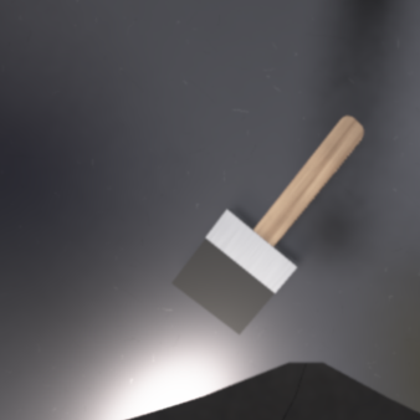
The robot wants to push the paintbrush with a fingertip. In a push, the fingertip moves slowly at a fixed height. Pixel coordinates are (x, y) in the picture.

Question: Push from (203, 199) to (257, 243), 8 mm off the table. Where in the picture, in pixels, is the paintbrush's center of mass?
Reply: (259, 244)

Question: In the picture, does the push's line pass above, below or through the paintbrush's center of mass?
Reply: Through it

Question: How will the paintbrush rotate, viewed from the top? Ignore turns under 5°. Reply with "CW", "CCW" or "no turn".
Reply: no turn
